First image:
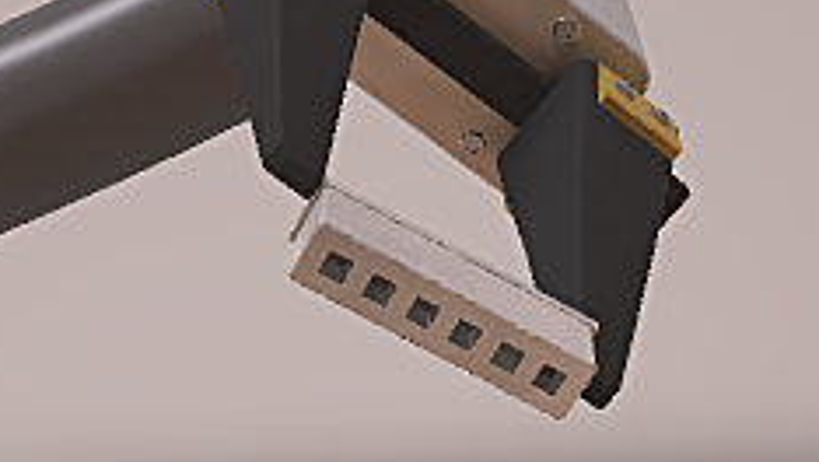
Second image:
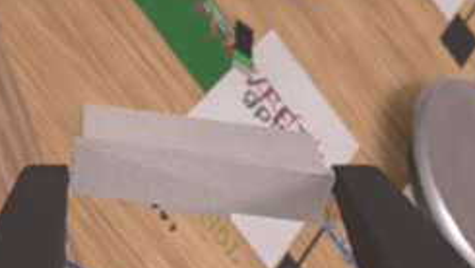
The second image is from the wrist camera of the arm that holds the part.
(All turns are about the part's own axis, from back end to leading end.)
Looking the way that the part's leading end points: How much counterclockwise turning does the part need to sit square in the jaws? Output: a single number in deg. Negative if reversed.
+8
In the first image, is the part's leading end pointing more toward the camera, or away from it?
toward
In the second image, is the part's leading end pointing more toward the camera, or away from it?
away
